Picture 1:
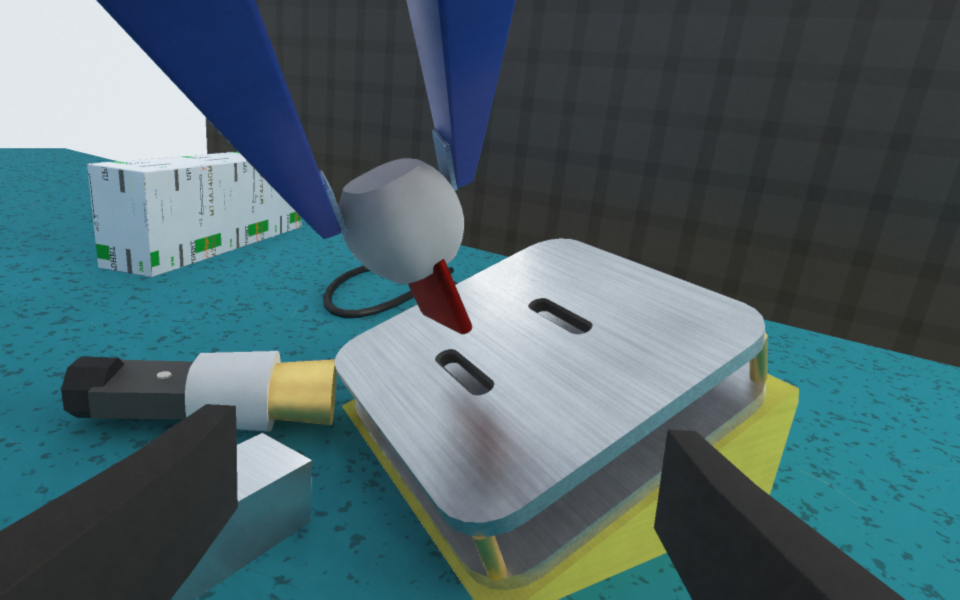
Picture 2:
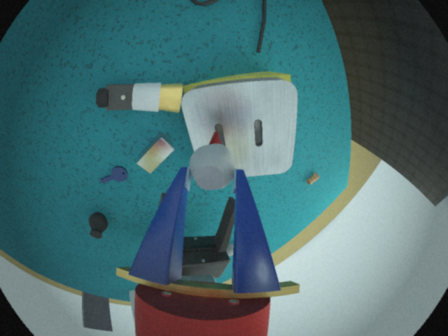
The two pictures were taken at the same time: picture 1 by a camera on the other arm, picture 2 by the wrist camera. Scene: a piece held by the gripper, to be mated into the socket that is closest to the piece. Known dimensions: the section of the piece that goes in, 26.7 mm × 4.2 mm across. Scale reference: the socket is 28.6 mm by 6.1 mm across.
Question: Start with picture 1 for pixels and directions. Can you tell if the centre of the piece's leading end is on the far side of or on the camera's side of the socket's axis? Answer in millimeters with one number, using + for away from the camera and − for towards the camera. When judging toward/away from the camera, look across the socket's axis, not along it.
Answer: +2.5

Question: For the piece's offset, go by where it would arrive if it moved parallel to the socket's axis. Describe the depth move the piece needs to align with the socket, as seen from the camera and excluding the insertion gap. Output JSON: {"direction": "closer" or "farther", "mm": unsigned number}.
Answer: {"direction": "closer", "mm": 2.5}

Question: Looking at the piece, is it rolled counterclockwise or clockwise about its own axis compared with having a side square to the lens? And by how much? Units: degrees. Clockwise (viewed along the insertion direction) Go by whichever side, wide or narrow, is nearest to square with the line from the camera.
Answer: 22° counterclockwise

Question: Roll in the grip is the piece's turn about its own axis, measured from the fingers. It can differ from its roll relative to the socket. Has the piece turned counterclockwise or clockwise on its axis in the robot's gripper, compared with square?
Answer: Counterclockwise

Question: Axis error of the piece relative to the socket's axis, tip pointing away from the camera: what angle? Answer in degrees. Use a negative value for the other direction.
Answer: -1

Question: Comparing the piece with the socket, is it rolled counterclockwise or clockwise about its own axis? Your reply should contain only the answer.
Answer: Counterclockwise

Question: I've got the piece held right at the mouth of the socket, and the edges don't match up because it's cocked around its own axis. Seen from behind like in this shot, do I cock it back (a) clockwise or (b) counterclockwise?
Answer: a

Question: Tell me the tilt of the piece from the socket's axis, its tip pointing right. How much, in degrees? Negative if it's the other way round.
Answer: +5
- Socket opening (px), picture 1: [463, 370]
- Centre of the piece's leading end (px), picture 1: [446, 320]
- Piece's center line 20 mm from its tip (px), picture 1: [421, 265]
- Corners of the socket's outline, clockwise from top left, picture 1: [435, 357], [450, 348], [494, 385], [477, 395]
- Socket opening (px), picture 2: [220, 137]
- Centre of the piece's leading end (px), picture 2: [219, 144]
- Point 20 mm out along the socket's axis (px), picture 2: [218, 147]
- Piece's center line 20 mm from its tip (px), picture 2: [215, 155]
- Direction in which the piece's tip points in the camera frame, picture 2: [0.12, -0.58, 0.80]
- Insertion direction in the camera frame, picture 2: [0.04, -0.61, 0.79]
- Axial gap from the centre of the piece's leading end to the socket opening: 17.8 mm
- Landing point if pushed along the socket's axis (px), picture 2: [220, 135]
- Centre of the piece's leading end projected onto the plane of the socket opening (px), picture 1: [461, 366]

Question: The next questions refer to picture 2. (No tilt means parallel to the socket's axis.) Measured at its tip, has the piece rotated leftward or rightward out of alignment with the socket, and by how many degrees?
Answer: Rightward, 5°

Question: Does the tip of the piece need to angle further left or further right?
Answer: Further left
